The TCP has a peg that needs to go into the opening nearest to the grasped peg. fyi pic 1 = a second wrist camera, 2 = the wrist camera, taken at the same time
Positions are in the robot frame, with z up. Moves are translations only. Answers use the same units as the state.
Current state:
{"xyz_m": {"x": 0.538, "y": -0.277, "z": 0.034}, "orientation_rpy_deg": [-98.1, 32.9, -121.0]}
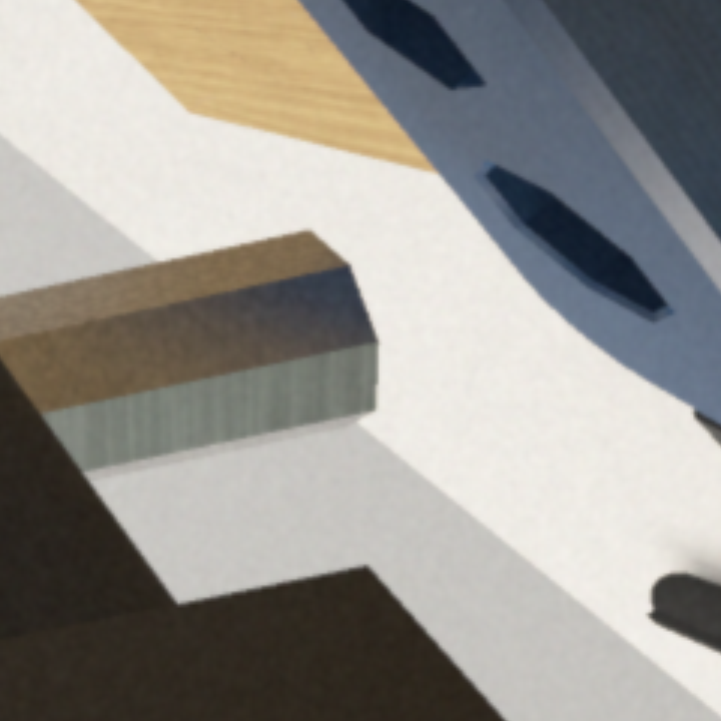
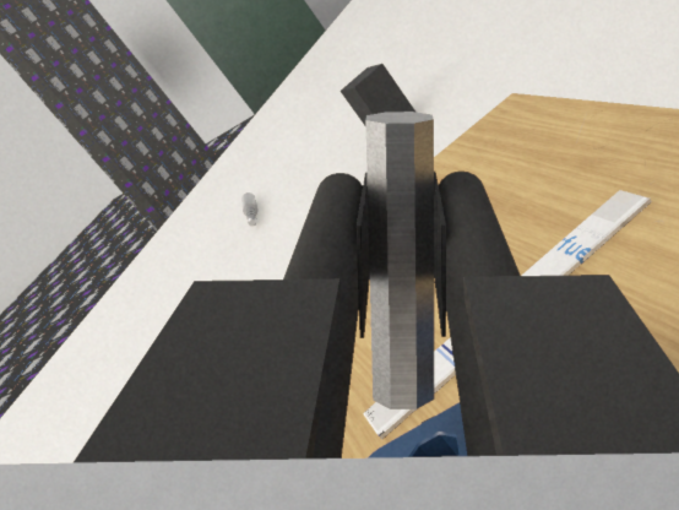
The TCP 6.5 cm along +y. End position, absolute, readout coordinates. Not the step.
{"x": 0.538, "y": -0.212, "z": 0.034}

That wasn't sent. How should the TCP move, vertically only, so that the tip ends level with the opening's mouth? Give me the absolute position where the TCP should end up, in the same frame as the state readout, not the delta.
{"x": 0.538, "y": -0.277, "z": 0.019}
